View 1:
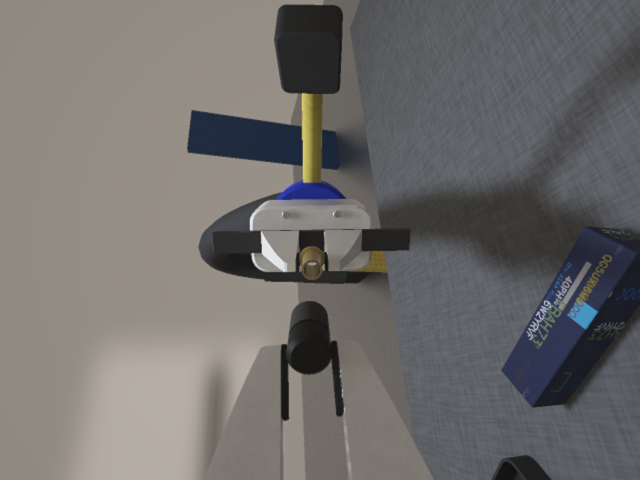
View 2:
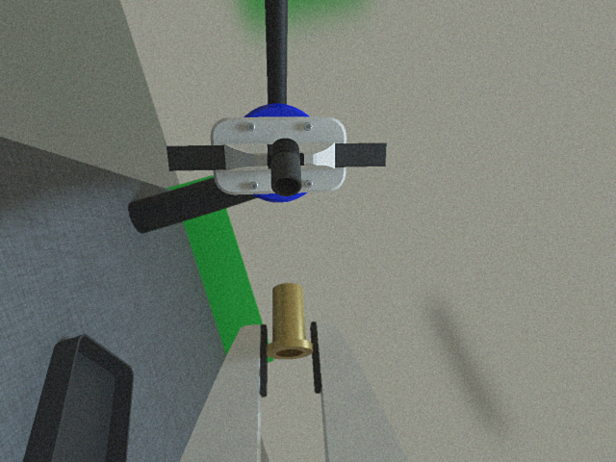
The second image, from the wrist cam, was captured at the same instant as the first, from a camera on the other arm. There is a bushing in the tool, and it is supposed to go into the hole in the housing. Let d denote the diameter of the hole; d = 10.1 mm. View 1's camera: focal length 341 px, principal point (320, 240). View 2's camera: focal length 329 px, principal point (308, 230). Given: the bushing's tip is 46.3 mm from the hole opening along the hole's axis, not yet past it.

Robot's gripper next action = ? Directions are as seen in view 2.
Shift the bushing 1.0 mm right and 1.6 mm to the far side. Then guide it straight in.
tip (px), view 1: (312, 270)
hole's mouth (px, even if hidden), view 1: (309, 317)
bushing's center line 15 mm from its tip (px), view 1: (311, 261)
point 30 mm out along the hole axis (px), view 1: (309, 285)
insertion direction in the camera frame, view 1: [0.02, 0.23, -0.97]
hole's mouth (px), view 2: (286, 186)
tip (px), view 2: (287, 289)
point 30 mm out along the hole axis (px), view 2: (289, 249)
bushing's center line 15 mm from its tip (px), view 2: (289, 336)
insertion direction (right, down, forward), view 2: [-0.07, -0.81, 0.58]
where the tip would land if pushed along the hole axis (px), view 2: (284, 184)
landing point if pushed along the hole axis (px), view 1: (312, 313)
